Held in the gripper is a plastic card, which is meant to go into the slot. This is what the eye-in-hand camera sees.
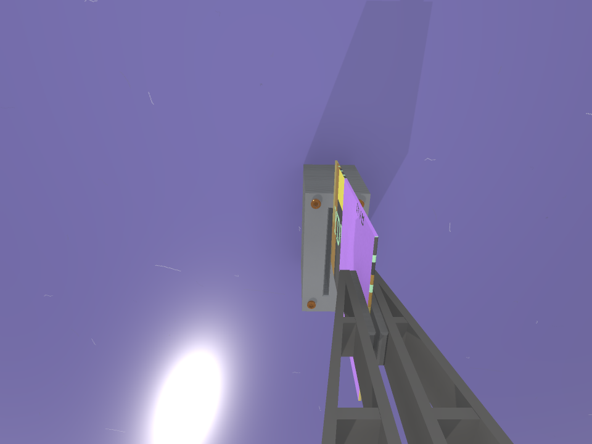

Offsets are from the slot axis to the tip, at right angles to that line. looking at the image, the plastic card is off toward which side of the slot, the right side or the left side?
the right side

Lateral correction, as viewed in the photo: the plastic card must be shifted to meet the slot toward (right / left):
Left

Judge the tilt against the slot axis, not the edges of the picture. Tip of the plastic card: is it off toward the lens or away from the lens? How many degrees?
Away from the lens, 3°

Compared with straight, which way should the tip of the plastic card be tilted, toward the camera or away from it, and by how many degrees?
Toward the camera, 3°

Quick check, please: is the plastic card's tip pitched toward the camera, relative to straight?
No

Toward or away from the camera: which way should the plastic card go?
Away from the camera

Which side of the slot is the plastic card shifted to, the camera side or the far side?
The camera side, 26 mm.

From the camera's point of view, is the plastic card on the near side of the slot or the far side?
The near side.
